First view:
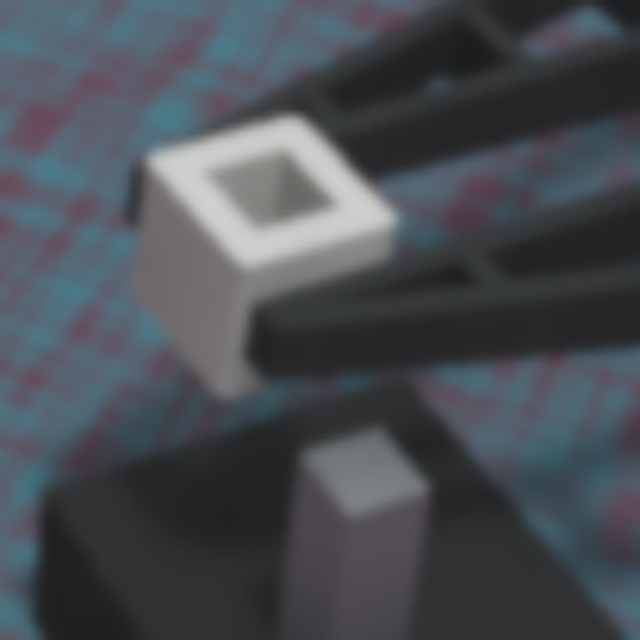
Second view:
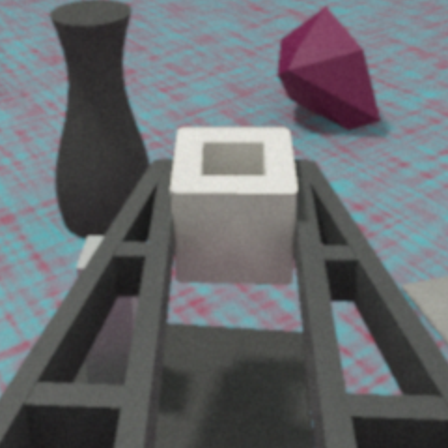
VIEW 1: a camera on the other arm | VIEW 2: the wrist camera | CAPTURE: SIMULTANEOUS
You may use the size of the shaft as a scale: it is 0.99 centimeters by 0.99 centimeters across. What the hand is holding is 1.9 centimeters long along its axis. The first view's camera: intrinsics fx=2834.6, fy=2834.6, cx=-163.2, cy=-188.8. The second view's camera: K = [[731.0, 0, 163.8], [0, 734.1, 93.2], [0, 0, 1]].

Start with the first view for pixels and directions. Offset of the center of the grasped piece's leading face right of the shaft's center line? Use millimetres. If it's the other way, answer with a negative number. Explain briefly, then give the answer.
Bottom at (248, 321), shaft at (364, 471)
Gap along the axis ≈ 2.1 mm
Pushed straight on, it lands at (246, 335)
Its miss has a component of 134.5 px left
Scale that way ≈ 9.28 px/mm
Offset = 134.5 / 9.28 = 14.5 mm
Answer: -14.5

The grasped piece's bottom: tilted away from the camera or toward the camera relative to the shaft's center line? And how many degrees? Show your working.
Bottom at (248, 321)
10 mm back along its center line: (259, 253)
If it were straight, that would be at (255, 253)
The difference has a component of 1.3 px away from the camera
At about 5.9 px/mm, that's 1.3 / 5.9 = 0.2 mm
Its back end leans asin(0.2 / 10) = 1° that way, so its bottom points toward the camera
Answer: Toward, 1 deg

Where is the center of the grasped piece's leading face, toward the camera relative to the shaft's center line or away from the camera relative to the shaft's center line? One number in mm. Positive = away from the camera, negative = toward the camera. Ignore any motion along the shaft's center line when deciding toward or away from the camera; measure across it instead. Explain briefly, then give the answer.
The first view: bottom at (248, 321), shaft at (364, 471)
The second view: bottom at (233, 247), shaft at (108, 252)
Let g be the gap along the axis, d the offset away from the first view's camera, and s the offset to the right in the first view
s ≈ -14.5 mm
In the first view it looks 13.9 mm out along the axis: 0.72 g + 0.7 d + 0.02 s = 13.9
In the second view it looks -1.2 mm out along the axis: 0.8 g - 0.46 d - 0.38 s = -1.2
Solving: g = 2.1 mm, d = 18.2 mm
Answer: 18.2

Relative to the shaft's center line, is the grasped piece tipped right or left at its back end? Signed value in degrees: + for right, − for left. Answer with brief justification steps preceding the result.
Bottom at (248, 321)
10 mm back along its center line: (259, 253)
If it were straight, that would be at (255, 253)
The difference has a component of 4.0 px right
At about 9.17 px/mm, that's 4.0 / 9.17 = 0.4 mm
Its back end leans asin(0.4 / 10) = 2° that way, so its bottom points left
Answer: 2
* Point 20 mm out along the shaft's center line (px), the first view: (385, 330)
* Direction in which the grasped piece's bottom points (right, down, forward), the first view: [-0.05, 0.85, 0.52]
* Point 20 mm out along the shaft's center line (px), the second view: (101, 159)
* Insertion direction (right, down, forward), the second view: [0.03, 0.91, 0.42]
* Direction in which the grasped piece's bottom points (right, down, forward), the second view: [0.05, 0.89, 0.46]
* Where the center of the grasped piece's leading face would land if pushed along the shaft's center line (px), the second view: (233, 256)
